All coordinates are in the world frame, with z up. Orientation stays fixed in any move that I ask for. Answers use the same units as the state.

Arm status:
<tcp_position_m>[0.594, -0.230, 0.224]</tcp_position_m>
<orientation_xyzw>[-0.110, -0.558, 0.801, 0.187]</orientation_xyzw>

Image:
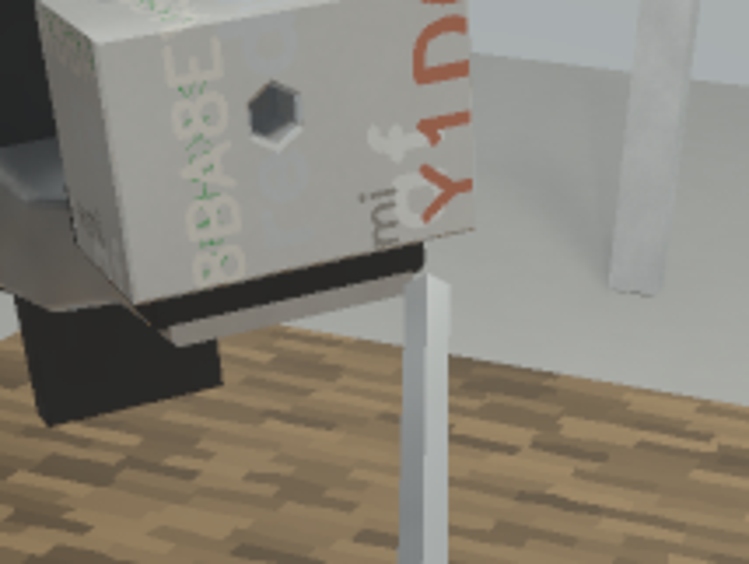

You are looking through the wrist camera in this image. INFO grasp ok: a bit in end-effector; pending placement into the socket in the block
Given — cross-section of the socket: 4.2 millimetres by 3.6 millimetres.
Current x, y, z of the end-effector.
[0.594, -0.230, 0.224]
